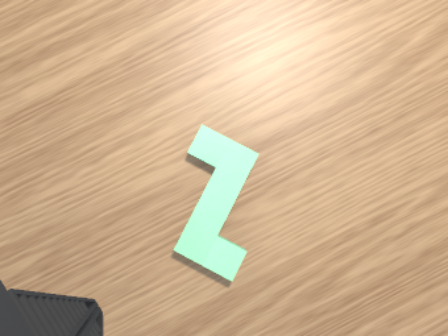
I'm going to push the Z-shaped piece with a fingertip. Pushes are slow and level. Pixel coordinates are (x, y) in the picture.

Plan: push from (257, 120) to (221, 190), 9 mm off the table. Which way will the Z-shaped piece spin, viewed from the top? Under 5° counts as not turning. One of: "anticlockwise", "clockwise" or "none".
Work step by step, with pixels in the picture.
In the picture, it goes mostly down.
The center of mass is at (216, 201).
The push's line passes through the center of mass.
Pushing down, through the center of mass, slides it with almost no turn.
Answer: none
